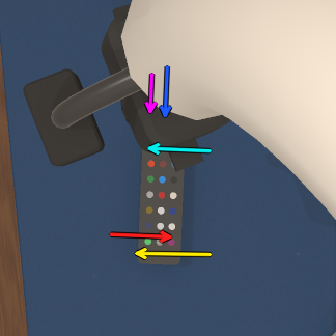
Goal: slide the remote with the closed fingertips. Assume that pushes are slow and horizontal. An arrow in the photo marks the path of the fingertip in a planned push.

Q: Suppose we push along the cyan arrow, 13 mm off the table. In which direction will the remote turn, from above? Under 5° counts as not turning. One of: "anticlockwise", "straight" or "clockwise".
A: anticlockwise
